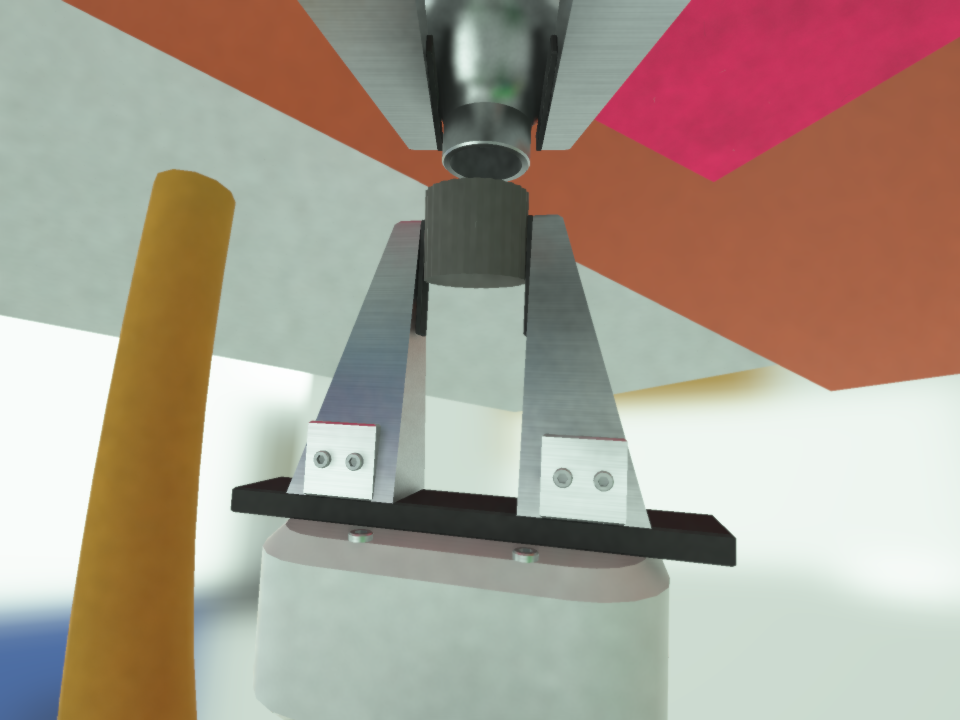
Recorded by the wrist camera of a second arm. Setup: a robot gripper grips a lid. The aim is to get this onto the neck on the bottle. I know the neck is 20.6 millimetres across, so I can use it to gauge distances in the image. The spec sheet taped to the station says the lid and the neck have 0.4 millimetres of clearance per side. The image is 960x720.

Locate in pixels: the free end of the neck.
x=485, y=165
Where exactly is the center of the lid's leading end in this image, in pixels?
x=477, y=195
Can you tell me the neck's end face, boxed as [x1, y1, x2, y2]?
[443, 143, 527, 183]
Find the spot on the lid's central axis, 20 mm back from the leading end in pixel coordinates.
x=475, y=278
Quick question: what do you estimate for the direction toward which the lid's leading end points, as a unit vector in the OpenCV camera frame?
[0.02, -1.00, -0.02]
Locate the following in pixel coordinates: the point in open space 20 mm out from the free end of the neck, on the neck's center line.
x=482, y=248
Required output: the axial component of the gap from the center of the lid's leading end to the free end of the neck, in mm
5.6 mm
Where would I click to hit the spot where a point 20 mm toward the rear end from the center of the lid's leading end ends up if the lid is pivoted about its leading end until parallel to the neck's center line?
x=473, y=276
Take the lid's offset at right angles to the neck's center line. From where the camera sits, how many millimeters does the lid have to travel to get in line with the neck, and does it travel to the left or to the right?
1.7 mm, to the right
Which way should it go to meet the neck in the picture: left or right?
Right
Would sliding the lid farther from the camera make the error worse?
Yes
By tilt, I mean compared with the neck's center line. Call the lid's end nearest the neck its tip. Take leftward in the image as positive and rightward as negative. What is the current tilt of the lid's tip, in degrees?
1.6°
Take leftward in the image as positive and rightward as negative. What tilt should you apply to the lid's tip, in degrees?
-1.6°
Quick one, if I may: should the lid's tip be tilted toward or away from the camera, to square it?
Away
